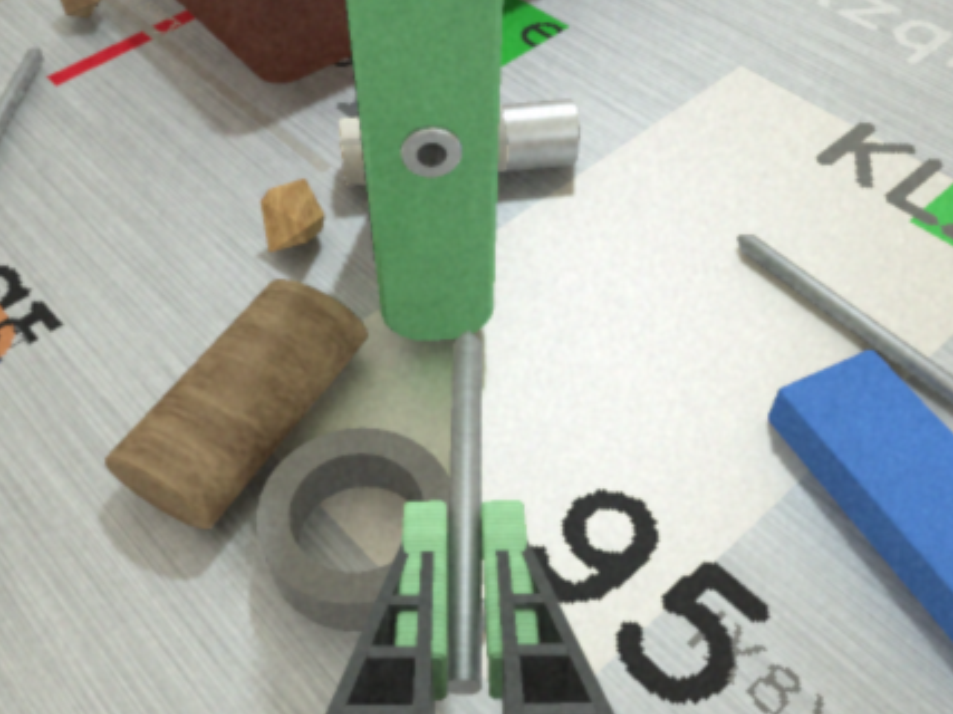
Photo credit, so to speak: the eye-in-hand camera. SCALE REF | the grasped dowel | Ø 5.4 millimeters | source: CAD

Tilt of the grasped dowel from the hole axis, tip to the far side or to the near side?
far side

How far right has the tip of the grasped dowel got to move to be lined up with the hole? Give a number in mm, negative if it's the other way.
-4.4

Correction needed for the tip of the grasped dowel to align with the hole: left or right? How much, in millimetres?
4.4 mm left

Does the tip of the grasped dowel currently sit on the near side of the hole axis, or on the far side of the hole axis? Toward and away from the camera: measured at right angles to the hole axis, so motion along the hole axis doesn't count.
far side

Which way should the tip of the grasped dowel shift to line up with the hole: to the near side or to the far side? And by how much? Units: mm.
15.2 mm to the near side

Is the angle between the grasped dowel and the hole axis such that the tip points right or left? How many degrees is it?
4.0 degrees right

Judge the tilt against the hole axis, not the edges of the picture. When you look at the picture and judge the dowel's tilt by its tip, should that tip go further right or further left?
The tip should go further left.

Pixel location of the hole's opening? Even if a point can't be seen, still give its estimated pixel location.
(431, 155)

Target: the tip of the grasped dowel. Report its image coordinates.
(467, 334)

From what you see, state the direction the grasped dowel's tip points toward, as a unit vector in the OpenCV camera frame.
[0.04, -0.75, 0.66]

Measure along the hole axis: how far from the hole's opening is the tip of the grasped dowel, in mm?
33.4 mm

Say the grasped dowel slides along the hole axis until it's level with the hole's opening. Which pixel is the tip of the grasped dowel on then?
(457, 210)
